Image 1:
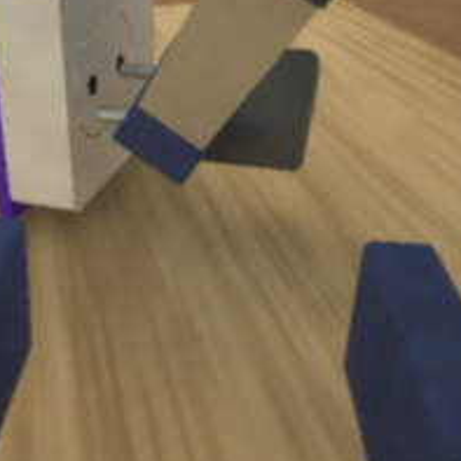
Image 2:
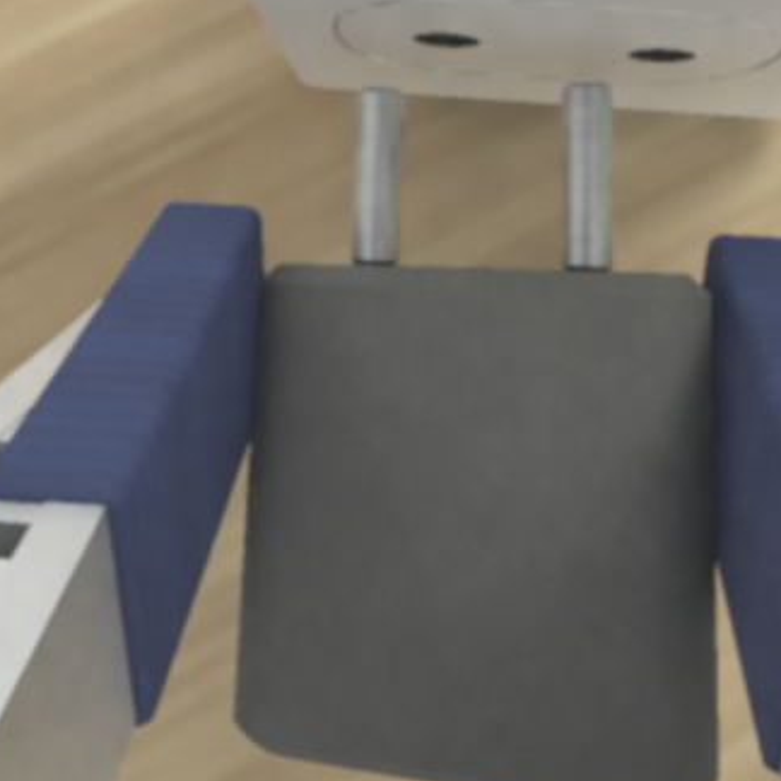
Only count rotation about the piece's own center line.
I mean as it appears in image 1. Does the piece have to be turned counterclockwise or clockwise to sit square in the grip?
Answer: clockwise

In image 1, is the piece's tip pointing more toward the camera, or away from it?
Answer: away

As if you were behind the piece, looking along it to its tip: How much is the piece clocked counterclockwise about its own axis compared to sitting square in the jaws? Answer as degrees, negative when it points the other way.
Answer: +15

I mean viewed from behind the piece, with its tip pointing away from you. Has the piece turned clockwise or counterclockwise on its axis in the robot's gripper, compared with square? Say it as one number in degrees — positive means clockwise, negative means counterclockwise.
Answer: -15

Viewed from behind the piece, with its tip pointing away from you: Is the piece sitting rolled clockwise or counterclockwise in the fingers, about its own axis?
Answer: counterclockwise
